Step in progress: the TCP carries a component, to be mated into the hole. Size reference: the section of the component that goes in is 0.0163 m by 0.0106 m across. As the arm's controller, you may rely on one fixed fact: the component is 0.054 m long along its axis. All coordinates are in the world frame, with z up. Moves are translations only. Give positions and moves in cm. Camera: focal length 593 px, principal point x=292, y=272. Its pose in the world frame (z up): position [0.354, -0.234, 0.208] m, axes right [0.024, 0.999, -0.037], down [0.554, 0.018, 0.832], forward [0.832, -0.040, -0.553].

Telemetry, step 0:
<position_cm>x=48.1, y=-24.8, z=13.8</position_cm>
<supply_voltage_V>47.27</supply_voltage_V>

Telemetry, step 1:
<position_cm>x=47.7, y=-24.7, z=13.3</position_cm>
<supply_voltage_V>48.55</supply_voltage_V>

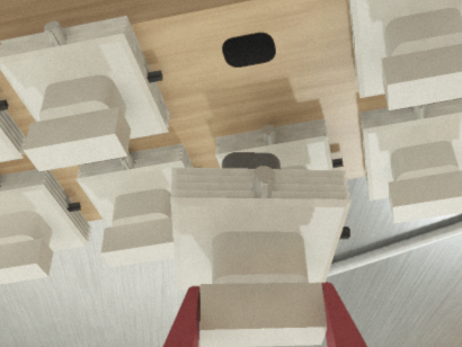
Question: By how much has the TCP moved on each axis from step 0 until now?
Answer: x=-0.4, y=0.1, z=-0.5

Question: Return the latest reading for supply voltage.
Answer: 48.55 V
